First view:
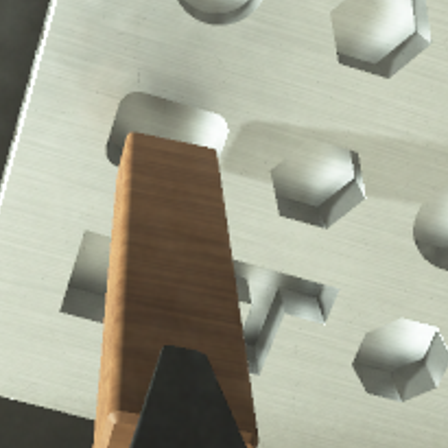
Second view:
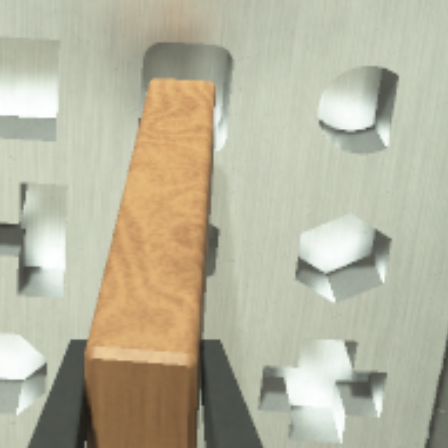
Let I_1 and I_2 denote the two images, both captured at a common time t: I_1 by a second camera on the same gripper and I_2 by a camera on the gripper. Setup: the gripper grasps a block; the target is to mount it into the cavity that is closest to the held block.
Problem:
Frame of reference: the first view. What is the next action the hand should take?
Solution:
Swing the block's tail end 6° toward the viewer, pivoting on its tip. Roll it 4° clockwise, as seen from its tail end. Then push it straight in.

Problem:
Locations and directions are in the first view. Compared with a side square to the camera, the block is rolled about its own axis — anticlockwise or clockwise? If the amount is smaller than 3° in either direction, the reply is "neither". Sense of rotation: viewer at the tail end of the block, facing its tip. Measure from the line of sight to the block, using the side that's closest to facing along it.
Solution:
Clockwise

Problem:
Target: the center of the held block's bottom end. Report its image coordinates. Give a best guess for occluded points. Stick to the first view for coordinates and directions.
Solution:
[166, 164]

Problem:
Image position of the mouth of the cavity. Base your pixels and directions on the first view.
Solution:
[166, 140]

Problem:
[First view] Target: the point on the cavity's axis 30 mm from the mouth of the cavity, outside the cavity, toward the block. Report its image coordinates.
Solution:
[166, 195]

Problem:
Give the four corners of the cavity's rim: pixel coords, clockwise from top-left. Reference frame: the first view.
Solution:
[124, 86], [233, 118], [206, 192], [100, 162]

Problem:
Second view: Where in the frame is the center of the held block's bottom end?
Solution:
[181, 122]

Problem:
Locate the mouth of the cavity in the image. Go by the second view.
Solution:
[185, 99]

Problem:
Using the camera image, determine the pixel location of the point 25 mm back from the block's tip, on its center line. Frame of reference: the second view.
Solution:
[173, 185]

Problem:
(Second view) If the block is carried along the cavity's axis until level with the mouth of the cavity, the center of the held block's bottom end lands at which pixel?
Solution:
[179, 100]

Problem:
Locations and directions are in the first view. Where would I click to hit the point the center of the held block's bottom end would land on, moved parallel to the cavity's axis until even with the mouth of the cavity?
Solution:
[166, 145]
